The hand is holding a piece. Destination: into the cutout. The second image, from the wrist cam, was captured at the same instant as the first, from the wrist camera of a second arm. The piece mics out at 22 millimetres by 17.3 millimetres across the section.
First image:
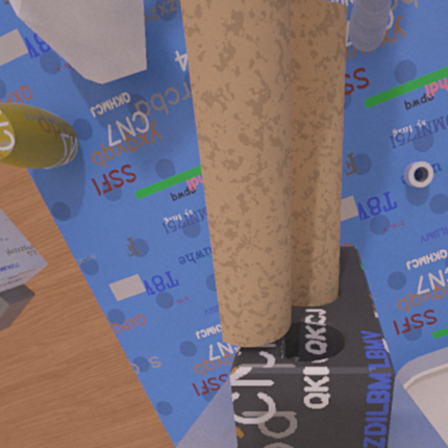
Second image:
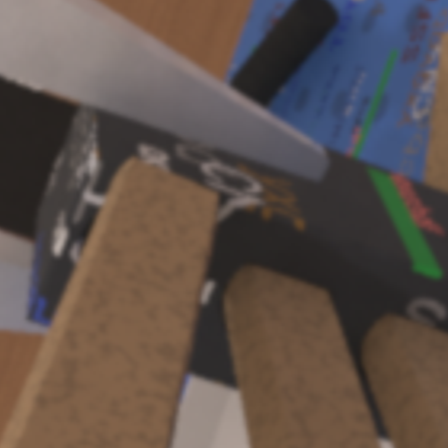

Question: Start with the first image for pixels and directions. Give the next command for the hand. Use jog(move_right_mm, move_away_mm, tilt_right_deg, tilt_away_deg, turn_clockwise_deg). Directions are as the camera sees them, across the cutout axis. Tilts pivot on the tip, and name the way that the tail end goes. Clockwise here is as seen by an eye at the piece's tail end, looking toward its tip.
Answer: jog(15.0, -1.6, -1, 9, 0)
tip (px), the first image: x=251, y=321
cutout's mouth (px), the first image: x=305, y=337
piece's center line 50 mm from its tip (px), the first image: x=237, y=129
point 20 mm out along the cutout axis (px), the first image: x=305, y=271
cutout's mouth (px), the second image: x=134, y=255
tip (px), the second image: x=164, y=202
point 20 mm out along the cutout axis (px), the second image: x=136, y=299
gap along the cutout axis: 5.3 mm
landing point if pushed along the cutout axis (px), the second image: x=163, y=192
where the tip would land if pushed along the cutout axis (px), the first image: x=252, y=337
